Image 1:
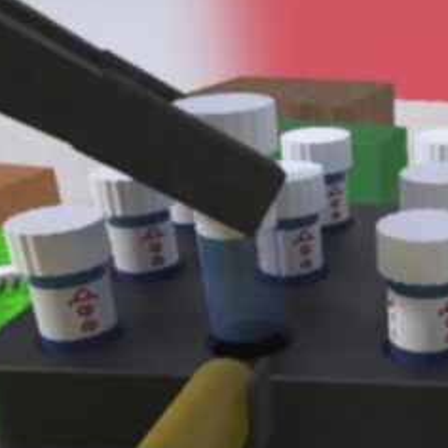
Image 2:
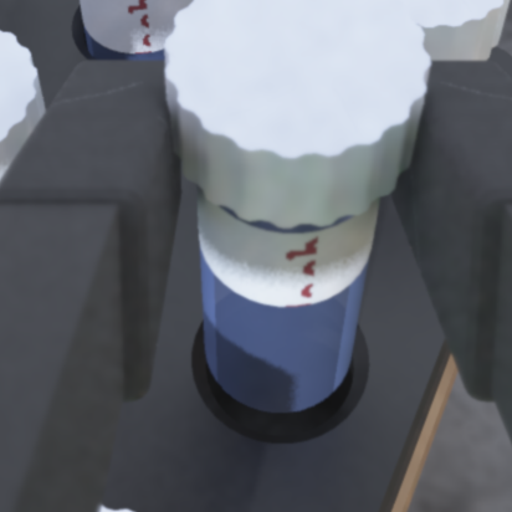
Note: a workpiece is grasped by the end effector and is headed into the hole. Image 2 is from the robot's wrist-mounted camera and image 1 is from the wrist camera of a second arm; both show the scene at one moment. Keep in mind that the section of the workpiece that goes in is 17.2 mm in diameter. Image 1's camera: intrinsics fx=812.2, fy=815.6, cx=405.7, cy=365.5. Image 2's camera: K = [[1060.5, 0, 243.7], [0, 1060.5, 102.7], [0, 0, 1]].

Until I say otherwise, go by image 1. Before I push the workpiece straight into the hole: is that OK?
Yes. It's lined up and straight, so guide it straight in.
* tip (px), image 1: (249, 328)
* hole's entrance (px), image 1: (250, 339)
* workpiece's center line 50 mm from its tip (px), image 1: (221, 107)
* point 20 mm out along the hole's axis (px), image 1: (240, 258)
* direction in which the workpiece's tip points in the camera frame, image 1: [0.02, 0.88, 0.48]
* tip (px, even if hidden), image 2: (278, 346)
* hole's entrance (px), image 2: (280, 357)
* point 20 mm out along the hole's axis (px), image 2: (285, 269)
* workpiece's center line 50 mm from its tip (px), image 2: (296, 59)
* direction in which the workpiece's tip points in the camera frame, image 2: [-0.01, 0.64, 0.76]
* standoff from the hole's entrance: 2.5 mm
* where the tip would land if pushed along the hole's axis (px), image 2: (277, 356)
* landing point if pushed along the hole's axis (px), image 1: (250, 338)
